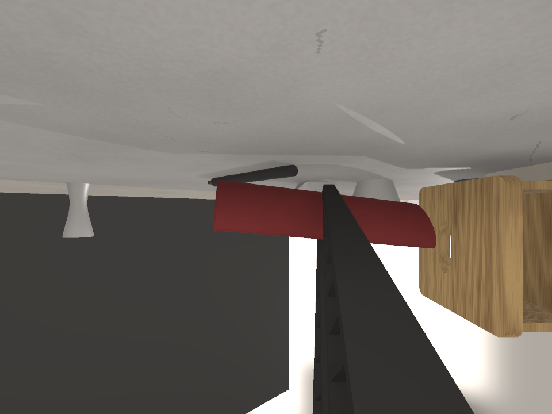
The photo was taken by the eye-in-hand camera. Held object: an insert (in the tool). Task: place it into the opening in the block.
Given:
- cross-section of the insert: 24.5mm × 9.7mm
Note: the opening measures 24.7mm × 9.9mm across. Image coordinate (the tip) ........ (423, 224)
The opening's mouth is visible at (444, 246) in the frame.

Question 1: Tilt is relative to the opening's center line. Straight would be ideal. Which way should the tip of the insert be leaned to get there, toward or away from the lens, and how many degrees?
Toward the lens, 12.5°
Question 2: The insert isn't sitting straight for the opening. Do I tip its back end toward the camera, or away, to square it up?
Away
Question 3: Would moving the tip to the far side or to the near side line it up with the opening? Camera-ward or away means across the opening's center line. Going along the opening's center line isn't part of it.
far side
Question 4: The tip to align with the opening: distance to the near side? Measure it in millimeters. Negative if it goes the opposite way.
-6
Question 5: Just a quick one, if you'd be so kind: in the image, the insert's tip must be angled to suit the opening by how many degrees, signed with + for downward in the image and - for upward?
-4.6°
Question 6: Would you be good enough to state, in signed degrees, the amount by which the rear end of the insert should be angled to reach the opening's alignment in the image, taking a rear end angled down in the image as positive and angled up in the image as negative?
+4.6°
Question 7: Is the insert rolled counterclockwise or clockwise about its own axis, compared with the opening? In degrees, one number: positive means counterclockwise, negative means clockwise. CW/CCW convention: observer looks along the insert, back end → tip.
41.1
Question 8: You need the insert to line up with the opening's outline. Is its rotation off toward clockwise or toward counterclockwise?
It's off toward counterclockwise.
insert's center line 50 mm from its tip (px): (318, 214)
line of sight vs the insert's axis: 49.1 degrees
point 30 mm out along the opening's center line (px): (379, 246)
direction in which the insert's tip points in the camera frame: [0.97, 0.10, 0.21]
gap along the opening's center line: 12 mm
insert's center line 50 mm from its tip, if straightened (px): (311, 224)
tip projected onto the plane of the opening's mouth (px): (450, 224)
